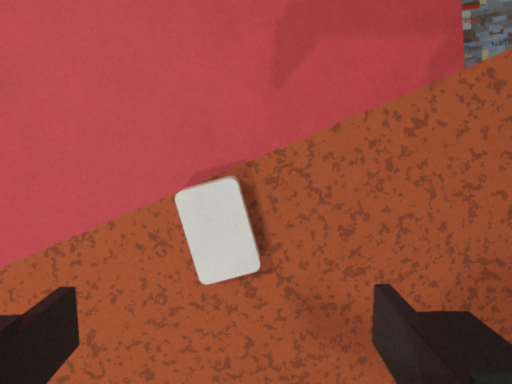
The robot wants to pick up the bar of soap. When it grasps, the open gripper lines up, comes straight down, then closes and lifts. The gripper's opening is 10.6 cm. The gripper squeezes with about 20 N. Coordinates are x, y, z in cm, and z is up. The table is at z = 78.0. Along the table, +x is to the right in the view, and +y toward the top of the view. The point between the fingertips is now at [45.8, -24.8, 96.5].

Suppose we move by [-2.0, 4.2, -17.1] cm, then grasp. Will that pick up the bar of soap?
No

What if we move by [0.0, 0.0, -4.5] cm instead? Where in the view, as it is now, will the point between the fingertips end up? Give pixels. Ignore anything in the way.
[232, 270]

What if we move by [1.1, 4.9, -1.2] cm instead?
[254, 176]

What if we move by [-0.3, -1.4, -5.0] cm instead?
[227, 292]

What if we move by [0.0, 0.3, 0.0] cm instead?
[225, 305]

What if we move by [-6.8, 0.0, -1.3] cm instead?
[57, 298]

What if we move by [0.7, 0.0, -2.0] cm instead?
[246, 290]

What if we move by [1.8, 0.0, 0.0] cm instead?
[275, 313]
